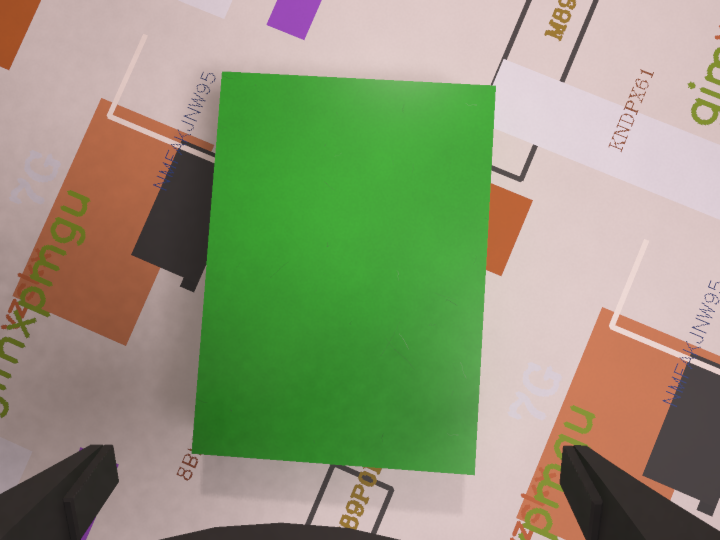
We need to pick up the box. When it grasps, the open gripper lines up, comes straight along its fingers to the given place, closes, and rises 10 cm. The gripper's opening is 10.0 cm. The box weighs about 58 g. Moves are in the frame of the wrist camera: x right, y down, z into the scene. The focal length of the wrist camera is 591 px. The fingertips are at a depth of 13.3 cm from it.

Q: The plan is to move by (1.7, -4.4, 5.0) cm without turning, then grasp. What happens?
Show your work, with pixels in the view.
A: Open fingertips: (237, 270) and (560, 267)
Their height above the table: 1.7 cm
Way in: a finger hits the box at (225, 293).
Answer: A finger hits the box on the way in.
